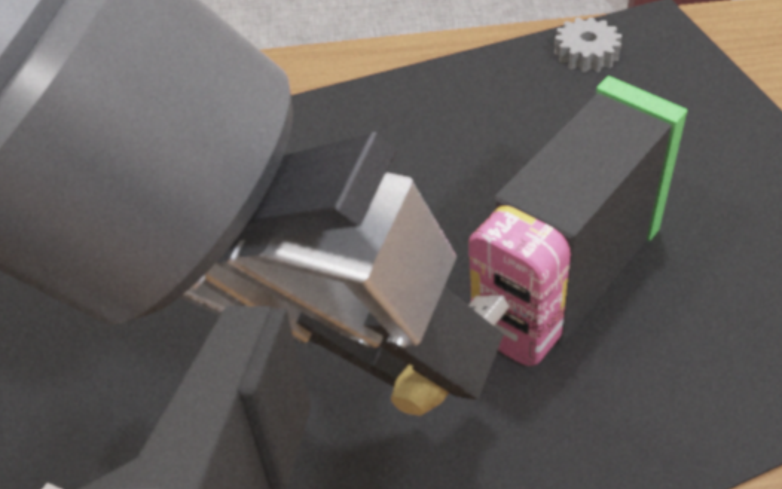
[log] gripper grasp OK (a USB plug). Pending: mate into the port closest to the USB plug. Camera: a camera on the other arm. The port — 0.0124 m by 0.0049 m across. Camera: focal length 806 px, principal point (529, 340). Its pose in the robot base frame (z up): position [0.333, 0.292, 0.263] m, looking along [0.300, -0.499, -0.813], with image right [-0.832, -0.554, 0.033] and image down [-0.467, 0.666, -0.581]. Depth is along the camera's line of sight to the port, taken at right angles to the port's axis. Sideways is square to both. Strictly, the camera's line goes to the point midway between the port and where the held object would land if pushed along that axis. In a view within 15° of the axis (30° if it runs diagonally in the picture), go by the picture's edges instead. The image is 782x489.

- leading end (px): (492, 301)
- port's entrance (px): (512, 288)
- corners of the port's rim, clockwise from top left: (496, 274), (528, 291), (527, 301), (496, 284)
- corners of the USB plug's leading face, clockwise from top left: (476, 295), (502, 295), (509, 306), (483, 306)
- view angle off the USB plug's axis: 59.0°
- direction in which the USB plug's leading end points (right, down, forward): [0.52, -0.69, 0.51]
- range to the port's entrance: 25.9 cm
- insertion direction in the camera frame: [0.55, -0.67, 0.50]
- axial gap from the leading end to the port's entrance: 10.6 mm
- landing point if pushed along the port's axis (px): (512, 279)
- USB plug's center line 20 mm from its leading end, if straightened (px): (454, 344)

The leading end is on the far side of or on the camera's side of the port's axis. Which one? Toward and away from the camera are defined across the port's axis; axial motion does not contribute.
camera's side

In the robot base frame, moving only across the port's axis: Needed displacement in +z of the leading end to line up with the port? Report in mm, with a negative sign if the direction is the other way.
-4.3

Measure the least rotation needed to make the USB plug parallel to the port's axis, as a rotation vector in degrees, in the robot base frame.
[0, 0, -2]

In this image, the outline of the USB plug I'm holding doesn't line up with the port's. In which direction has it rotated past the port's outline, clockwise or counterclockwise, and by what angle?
Counterclockwise, 34.7°.

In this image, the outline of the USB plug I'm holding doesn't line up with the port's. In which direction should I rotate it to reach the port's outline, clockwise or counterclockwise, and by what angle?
Clockwise, 34.7°.

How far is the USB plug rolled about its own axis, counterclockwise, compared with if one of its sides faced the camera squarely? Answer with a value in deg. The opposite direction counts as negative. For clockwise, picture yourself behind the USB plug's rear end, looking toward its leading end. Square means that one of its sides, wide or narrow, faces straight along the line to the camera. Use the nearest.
-31.9

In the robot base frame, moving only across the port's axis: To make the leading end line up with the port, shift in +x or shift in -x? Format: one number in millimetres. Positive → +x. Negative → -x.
0.0

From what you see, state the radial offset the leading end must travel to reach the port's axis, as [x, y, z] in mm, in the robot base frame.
[0.0, 0.0, -4.3]

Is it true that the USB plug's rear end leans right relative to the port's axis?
yes
